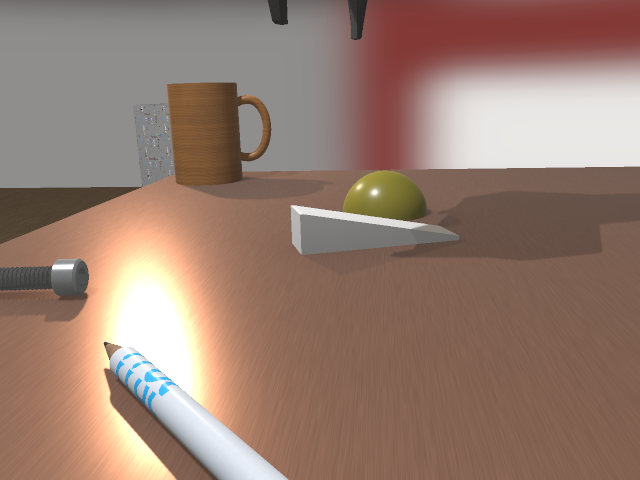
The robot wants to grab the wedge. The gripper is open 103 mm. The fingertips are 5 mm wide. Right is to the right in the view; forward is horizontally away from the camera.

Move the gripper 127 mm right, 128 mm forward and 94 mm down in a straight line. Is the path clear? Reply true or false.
true
